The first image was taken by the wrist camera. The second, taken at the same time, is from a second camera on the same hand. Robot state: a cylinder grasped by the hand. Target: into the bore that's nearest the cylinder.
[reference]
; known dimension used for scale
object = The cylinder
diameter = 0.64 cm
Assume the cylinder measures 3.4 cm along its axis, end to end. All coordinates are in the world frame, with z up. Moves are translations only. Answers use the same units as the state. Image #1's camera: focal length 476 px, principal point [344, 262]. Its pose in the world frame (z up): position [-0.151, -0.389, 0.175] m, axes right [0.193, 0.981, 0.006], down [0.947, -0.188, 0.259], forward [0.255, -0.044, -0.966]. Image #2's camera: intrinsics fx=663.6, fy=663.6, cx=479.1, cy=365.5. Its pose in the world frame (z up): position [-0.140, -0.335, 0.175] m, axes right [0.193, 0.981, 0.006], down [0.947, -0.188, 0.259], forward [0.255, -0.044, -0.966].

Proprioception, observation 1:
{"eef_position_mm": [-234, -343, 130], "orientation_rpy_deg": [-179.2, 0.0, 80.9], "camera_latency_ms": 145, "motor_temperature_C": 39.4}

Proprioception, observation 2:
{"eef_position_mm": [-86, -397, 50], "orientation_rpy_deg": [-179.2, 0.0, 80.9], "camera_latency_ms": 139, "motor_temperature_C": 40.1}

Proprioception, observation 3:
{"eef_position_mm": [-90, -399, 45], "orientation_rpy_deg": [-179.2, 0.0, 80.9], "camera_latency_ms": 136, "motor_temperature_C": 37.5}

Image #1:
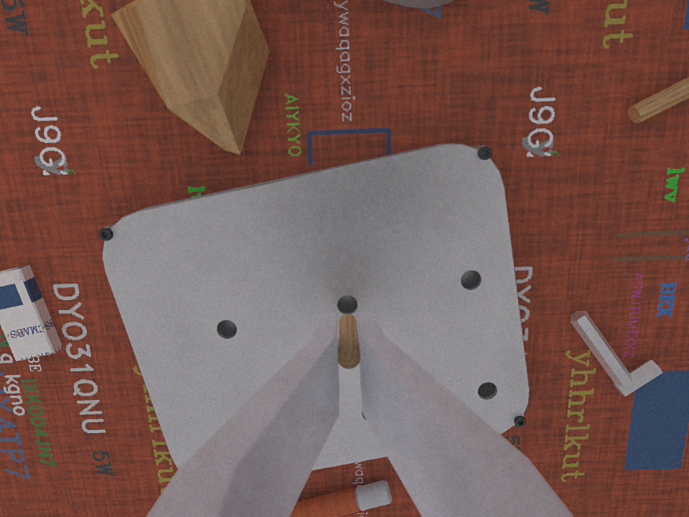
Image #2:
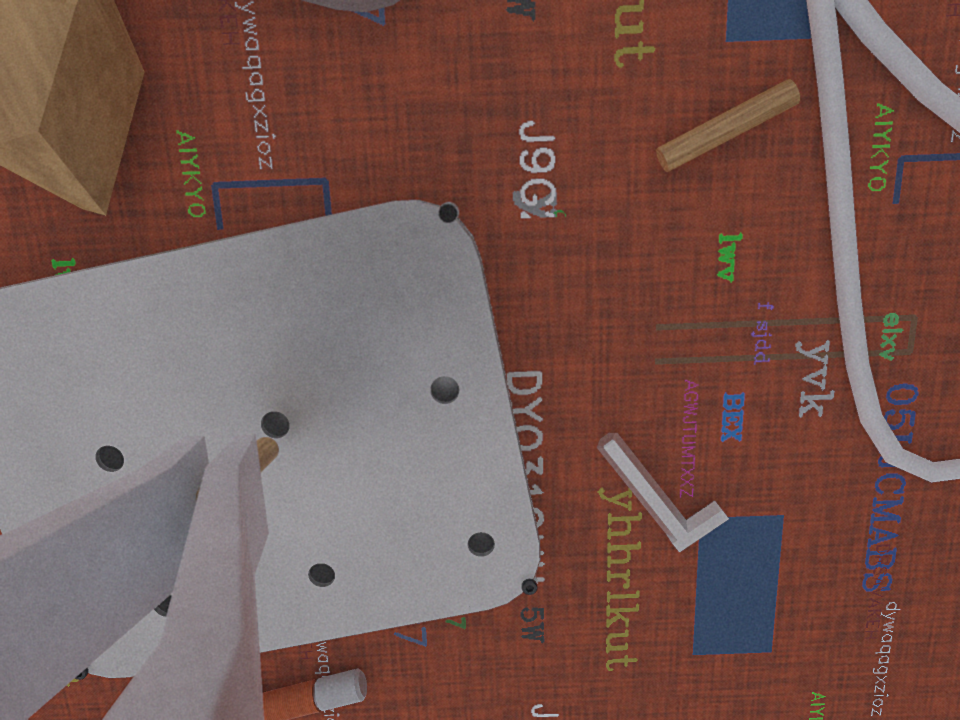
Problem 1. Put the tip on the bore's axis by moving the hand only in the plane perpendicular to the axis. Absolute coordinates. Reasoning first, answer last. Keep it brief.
Now at [-90, -399, 45]
Move by [-3, 1, 0]
x: -90 - 3 = -93
y: -399 + 1 = -398
z: 45 + 0 = 45
Final answer: [-93, -398, 45]
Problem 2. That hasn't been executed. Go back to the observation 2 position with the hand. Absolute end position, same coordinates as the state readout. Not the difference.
[-86, -397, 50]
